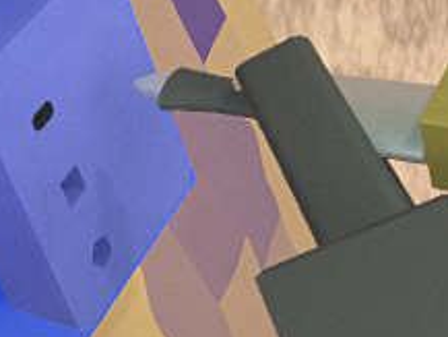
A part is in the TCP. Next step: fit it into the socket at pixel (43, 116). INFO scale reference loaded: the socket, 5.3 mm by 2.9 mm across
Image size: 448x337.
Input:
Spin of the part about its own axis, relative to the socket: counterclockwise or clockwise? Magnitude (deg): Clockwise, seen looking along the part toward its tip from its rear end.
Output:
0 degrees
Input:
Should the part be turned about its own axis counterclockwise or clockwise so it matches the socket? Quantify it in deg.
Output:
0 degrees
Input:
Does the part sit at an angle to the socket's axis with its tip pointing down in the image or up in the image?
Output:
up
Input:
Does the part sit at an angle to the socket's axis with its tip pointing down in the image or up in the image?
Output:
up
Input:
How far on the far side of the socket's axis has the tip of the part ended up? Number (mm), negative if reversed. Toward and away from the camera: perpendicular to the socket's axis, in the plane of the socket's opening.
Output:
+7.3
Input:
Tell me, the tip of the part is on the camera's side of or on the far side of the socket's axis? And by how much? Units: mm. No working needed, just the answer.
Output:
far side, 7.3 mm
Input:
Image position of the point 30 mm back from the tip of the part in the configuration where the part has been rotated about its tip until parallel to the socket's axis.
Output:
(356,100)
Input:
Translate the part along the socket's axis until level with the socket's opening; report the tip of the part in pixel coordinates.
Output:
(76,78)
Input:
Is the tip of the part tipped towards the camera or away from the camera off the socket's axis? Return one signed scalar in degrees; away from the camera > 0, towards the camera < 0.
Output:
-1
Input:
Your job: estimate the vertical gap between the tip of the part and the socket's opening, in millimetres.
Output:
10.6 mm
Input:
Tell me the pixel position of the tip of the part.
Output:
(136,83)
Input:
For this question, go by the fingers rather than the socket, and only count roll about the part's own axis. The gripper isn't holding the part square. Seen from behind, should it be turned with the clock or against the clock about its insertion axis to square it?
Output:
It should be turned against the clock.
